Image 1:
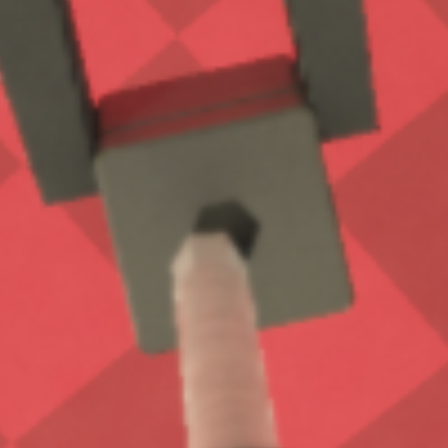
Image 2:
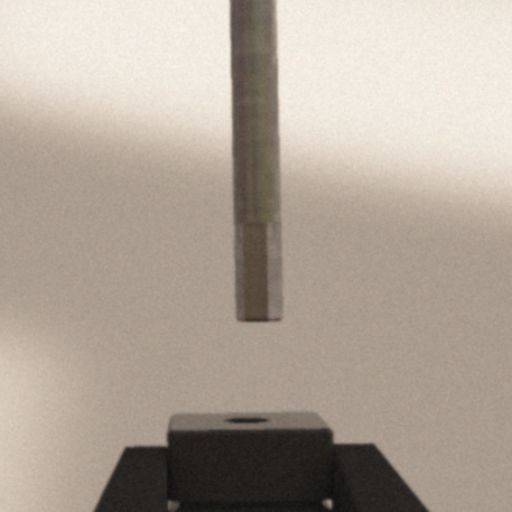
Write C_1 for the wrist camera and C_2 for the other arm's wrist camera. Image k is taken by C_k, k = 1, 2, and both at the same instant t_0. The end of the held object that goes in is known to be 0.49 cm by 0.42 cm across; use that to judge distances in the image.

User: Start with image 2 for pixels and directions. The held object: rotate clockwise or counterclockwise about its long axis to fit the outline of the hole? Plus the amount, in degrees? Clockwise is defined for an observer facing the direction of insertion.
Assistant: counterclockwise, 11°

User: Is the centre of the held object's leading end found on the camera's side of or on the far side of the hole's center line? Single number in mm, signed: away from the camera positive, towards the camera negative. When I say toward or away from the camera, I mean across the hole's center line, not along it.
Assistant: 0
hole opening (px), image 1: [225, 232]
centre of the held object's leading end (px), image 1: [208, 263]
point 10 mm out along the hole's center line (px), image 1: [230, 262]
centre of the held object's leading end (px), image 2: [259, 321]
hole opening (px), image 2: [246, 420]
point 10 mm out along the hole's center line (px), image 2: [244, 323]
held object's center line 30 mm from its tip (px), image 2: [253, 29]
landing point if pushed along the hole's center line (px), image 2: [261, 420]
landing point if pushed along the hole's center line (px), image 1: [204, 233]

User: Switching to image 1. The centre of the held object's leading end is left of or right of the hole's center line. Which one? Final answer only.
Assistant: left

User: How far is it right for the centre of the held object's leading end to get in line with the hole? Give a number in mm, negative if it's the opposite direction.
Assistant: 2
